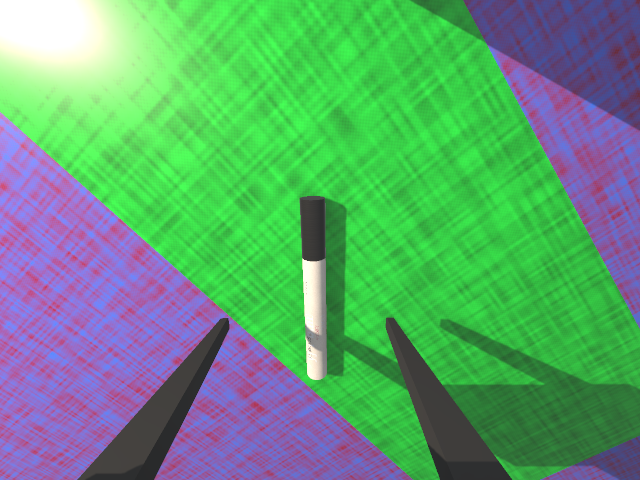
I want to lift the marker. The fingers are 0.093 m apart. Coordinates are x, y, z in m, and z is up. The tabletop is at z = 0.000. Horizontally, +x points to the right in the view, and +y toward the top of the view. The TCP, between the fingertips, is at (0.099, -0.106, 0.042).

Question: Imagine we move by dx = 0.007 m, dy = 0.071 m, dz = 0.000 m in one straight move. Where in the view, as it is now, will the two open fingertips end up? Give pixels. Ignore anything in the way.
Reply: (227, 204) and (411, 202)

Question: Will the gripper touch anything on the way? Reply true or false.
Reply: false

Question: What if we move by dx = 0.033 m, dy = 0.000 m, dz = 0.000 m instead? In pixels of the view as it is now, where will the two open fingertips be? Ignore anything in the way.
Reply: (285, 322) and (442, 321)
